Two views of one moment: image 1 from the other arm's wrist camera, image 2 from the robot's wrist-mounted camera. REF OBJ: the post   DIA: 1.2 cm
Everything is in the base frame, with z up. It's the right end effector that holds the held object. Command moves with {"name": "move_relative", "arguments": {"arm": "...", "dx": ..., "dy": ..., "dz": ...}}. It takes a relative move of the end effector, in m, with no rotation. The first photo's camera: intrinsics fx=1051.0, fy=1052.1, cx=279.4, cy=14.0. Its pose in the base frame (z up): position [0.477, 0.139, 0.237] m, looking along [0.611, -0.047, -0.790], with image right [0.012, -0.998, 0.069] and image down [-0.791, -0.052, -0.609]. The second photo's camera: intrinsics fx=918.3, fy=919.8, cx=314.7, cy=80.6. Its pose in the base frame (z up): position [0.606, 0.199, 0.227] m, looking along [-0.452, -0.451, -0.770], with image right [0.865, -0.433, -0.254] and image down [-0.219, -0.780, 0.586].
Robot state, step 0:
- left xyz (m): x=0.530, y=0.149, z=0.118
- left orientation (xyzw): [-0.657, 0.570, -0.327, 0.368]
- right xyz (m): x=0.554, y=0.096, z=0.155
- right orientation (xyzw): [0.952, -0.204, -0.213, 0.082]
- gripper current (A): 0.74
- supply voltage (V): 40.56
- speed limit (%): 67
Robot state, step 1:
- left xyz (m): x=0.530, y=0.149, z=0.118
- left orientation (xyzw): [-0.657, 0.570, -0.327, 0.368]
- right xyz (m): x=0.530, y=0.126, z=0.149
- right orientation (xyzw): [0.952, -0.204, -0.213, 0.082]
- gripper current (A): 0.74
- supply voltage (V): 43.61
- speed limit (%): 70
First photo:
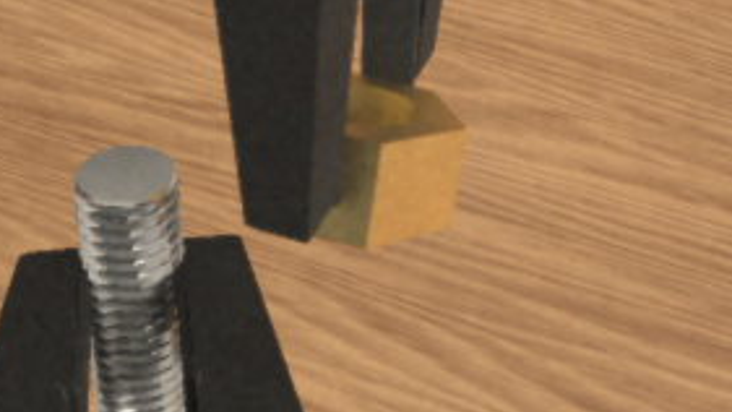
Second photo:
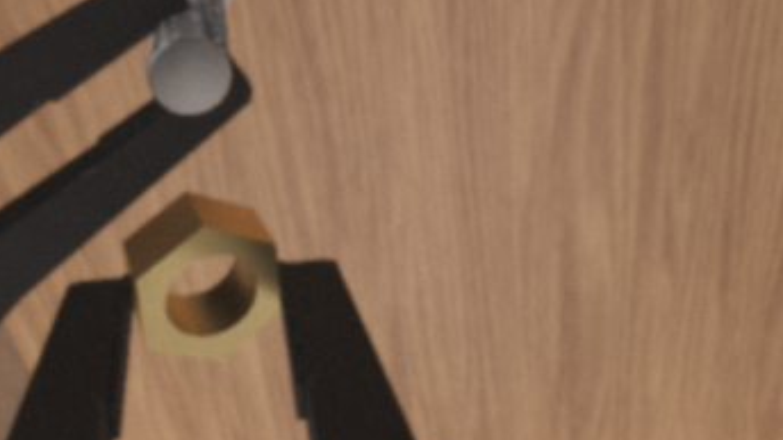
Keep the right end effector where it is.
{"name": "move_relative", "arguments": {"arm": "right", "dx": 0.000, "dy": 0.000, "dz": 0.000}}
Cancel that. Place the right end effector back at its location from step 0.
{"name": "move_relative", "arguments": {"arm": "right", "dx": 0.024, "dy": -0.030, "dz": 0.006}}
